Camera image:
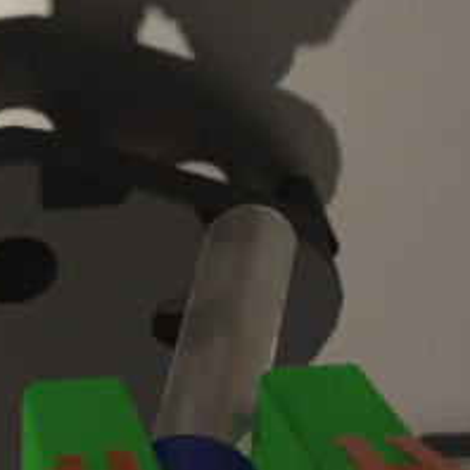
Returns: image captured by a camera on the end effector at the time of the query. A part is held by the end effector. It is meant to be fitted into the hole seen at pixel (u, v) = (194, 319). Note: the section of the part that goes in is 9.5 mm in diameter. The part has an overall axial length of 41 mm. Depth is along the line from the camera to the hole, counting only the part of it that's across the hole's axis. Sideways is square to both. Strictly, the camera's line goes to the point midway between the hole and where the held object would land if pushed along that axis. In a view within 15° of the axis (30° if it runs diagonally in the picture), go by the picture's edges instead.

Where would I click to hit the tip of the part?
[251, 236]

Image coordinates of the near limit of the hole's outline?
[184, 290]

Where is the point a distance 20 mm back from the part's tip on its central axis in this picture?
[222, 361]

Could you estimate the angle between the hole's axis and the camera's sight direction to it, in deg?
46.4

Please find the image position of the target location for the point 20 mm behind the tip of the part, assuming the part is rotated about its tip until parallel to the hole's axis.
[299, 368]

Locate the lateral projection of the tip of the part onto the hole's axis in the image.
[199, 335]

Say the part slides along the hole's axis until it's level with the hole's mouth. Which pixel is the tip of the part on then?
[245, 220]

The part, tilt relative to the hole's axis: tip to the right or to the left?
right

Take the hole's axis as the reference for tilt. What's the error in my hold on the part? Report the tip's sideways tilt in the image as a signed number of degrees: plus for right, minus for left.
19.5°

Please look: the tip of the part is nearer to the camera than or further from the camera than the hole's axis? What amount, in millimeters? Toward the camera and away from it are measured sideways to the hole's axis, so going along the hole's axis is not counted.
12.4 mm nearer

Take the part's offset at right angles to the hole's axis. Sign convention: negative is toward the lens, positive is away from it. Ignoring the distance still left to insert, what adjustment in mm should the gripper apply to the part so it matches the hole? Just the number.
12.4
